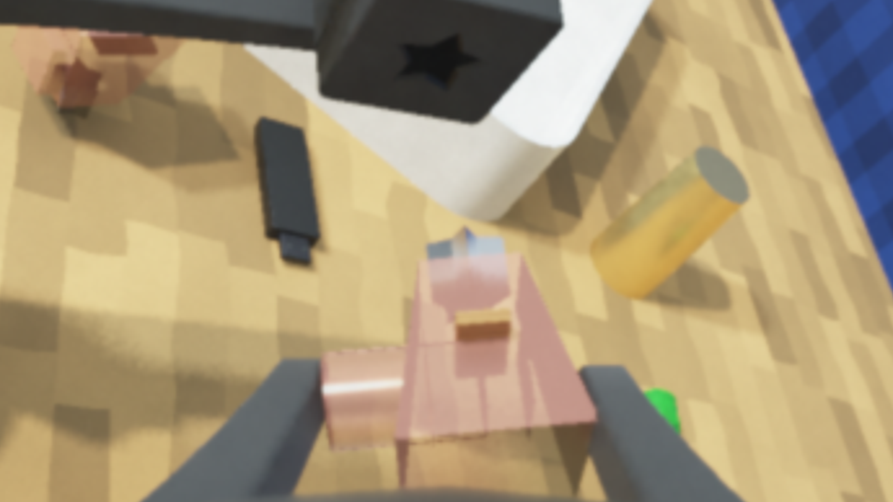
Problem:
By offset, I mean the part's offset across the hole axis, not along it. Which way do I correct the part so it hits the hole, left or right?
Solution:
left
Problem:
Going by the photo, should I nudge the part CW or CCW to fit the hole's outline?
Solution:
Nudge it 24° CW.
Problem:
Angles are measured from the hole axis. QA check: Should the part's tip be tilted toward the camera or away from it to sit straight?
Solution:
The tip should be tilted 9° toward the camera.
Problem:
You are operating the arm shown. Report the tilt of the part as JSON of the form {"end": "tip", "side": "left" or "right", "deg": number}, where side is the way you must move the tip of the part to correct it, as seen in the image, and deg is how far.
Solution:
{"end": "tip", "side": "right", "deg": 2}
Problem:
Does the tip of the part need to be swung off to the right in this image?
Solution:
Yes.
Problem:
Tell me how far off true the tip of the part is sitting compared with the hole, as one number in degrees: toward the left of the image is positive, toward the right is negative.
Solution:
2°
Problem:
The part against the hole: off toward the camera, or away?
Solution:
away
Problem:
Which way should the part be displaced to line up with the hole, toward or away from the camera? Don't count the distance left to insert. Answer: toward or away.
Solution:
toward
